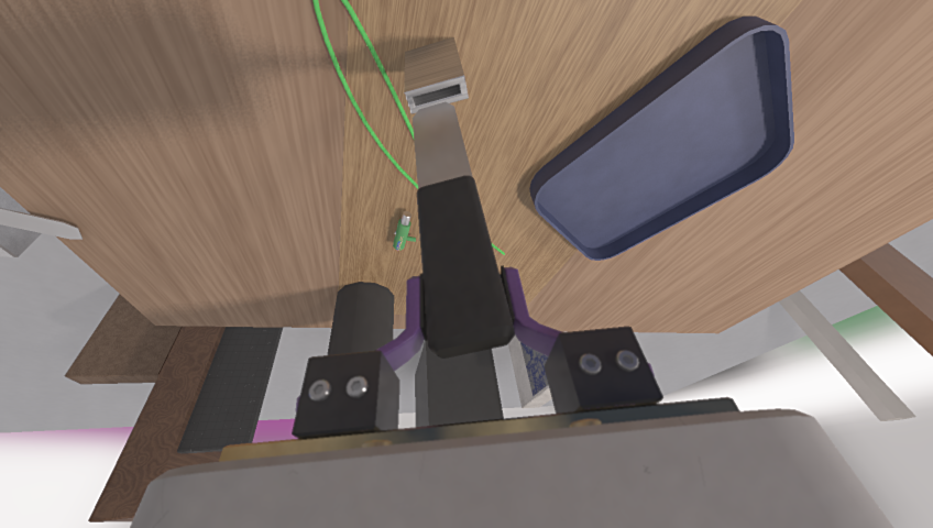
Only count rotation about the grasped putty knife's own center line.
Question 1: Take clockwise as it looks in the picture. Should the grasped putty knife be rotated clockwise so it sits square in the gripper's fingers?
Yes
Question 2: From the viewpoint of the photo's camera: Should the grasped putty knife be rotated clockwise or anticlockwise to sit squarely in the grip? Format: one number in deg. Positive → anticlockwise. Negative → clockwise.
-9
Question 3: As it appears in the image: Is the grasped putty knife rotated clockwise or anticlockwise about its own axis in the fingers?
Anticlockwise
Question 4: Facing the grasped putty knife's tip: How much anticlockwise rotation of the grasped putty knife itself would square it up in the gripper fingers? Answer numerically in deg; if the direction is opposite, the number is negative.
9
